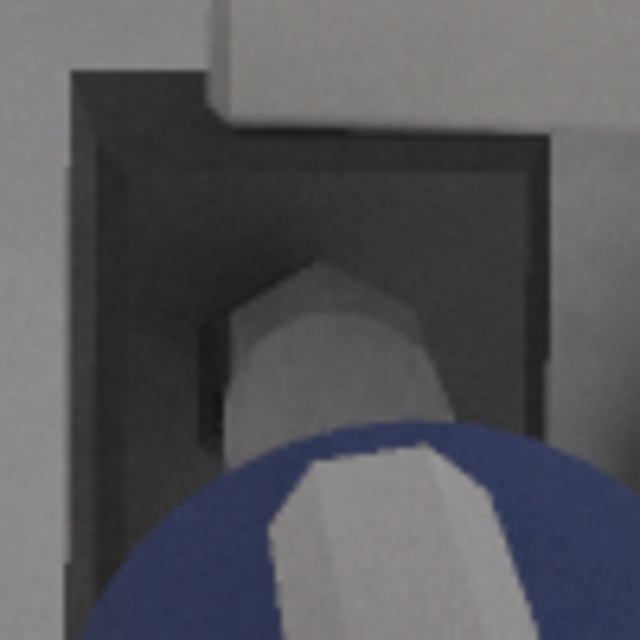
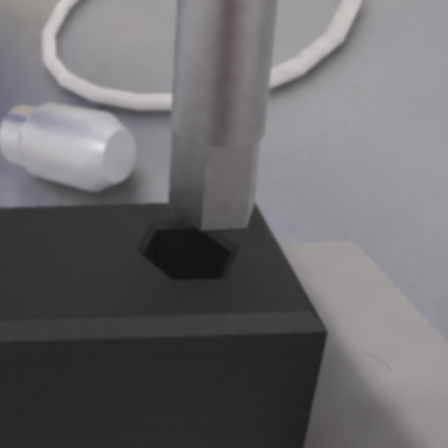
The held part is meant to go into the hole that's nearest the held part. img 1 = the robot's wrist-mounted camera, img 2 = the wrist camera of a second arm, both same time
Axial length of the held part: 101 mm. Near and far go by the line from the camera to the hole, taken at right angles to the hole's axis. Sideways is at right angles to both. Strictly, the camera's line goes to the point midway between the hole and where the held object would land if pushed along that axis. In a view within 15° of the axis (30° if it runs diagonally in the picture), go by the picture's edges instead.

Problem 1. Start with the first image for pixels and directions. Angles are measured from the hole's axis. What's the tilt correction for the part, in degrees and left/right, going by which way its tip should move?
4° left

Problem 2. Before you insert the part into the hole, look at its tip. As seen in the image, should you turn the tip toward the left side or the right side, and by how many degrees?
The left side, 4 degrees

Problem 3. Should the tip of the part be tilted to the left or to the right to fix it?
The tip should be tilted to the left.

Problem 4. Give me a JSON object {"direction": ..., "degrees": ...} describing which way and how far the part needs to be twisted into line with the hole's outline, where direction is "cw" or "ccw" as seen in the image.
{"direction": "cw", "degrees": 2}

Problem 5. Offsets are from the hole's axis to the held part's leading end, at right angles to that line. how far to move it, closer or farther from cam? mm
farther, 2 mm

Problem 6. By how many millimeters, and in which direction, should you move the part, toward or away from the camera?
2 mm away from the camera

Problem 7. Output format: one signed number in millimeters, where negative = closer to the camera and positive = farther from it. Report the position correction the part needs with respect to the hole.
2
